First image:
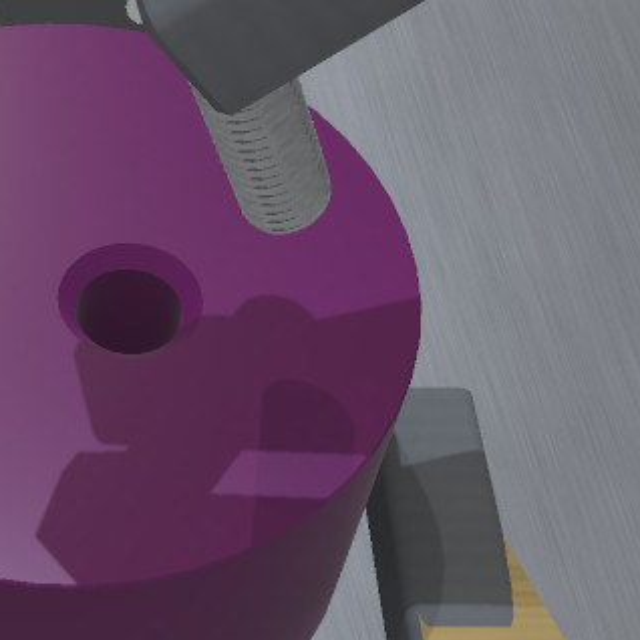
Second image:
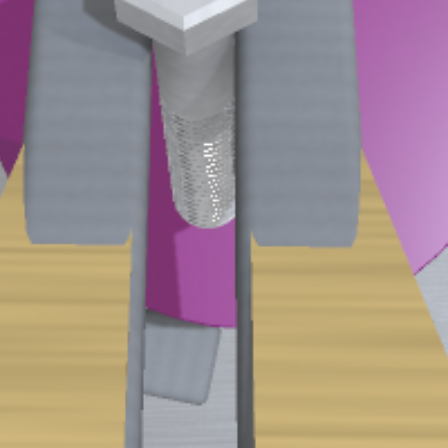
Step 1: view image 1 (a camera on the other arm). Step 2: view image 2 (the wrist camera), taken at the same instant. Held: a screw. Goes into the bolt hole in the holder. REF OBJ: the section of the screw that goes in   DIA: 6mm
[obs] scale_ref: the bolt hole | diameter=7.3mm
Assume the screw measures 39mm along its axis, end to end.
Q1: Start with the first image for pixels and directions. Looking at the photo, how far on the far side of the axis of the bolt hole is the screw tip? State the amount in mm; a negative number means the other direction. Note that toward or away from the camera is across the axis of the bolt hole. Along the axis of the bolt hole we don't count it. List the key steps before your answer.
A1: Tip at (286, 196), bolt hole at (130, 299)
Gap along the axis ≈ 9.6 mm
Pushed straight in, it lands at (265, 291)
Its miss has a component of 28.3 px away from the camera
Scale that way ≈ 11.54 px/mm
Offset = 28.3 / 11.54 = 2.5 mm
=> 2.5
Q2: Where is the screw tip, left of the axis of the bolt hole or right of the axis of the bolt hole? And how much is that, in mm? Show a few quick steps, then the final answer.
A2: Tip at (286, 196), bolt hole at (130, 299)
Gap along the axis ≈ 9.6 mm
Pushed straight in, it lands at (265, 291)
Its miss has a component of 132.3 px right
Scale that way ≈ 14.67 px/mm
Offset = 132.3 / 14.67 = 9.0 mm
=> 9.0 mm right
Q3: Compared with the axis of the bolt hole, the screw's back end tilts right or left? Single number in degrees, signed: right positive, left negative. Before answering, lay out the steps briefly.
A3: Tip at (286, 196)
10 mm back along its center line: (252, 102)
If it were straight, that would be at (311, 80)
The difference has a component of 55.0 px left
At about 17.21 px/mm, that's 55.0 / 17.21 = 3.2 mm
Its back end leans asin(3.2 / 10) = 19° that way, so its tip points right
=> -19
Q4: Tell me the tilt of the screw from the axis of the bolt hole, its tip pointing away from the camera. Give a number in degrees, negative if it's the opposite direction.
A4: 11
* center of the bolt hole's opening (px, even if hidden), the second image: (218, 99)
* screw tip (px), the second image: (208, 197)
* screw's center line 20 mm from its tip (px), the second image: (198, 88)
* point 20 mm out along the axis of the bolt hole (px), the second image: (222, 73)
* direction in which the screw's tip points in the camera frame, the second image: [0.05, 0.42, 0.91]
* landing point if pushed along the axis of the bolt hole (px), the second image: (207, 203)
